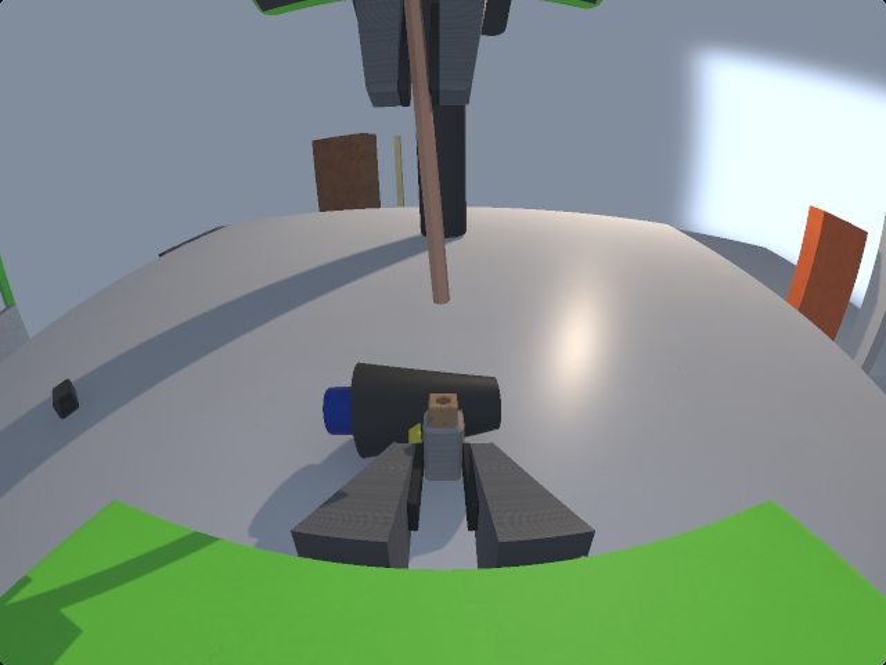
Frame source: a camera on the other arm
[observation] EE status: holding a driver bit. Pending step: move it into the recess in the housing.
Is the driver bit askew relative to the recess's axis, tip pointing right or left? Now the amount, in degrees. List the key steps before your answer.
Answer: Tip at (441, 302)
50 mm back along its center line: (419, 72)
If it were straight, that would be at (441, 76)
The difference has a component of 21.7 px left
At about 4.83 px/mm, that's 21.7 / 4.83 = 4.5 mm
Its back end leans asin(4.5 / 50) = 5° that way, so its tip points right
=> Right, 5°
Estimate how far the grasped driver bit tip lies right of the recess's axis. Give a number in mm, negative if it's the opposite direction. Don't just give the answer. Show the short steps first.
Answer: Tip at (441, 302), recess at (442, 400)
Gap along the axis ≈ 26.3 mm
Pushed straight in, it lands at (441, 408)
Its miss has a component of 1.1 px left
Scale that way ≈ 4.01 px/mm
Offset = 1.1 / 4.01 = 0.3 mm
=> -0.3
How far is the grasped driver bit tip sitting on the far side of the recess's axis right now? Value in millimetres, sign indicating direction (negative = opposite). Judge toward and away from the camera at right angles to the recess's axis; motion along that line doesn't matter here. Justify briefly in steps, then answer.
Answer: Tip at (441, 302), recess at (442, 400)
Gap along the axis ≈ 26.3 mm
Pushed straight in, it lands at (441, 408)
Its miss has a component of 8.2 px toward the camera
Scale that way ≈ 2.01 px/mm
Offset = 8.2 / 2.01 = 4.1 mm
=> -4.1
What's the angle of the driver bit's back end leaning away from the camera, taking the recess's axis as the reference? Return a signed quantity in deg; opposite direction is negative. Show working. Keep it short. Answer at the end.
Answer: Tip at (441, 302)
50 mm back along its center line: (419, 72)
If it were straight, that would be at (441, 76)
The difference has a component of 5.6 px toward the camera
At about 1.85 px/mm, that's 5.6 / 1.85 = 3.0 mm
Its back end leans asin(3.0 / 50) = 3° that way, so its tip points away from the camera
=> -3
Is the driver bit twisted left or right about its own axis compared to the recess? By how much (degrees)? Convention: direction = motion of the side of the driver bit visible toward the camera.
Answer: Can't tell exactly from this view: probably between 39° left and 1° left. A closer look or another angle would help.
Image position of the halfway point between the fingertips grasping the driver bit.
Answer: (419, 97)
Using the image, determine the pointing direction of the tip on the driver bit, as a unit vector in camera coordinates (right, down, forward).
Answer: [0.09, 0.92, 0.37]
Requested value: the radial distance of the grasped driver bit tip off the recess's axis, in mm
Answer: 4.1 mm
